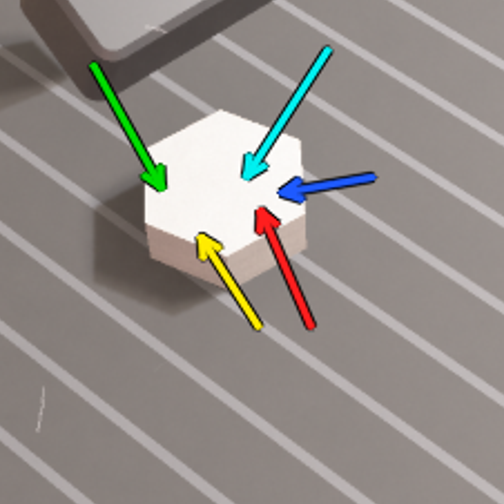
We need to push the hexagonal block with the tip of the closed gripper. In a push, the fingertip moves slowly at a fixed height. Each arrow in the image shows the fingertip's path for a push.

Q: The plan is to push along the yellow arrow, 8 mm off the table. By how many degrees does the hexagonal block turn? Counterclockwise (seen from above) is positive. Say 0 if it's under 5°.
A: -26
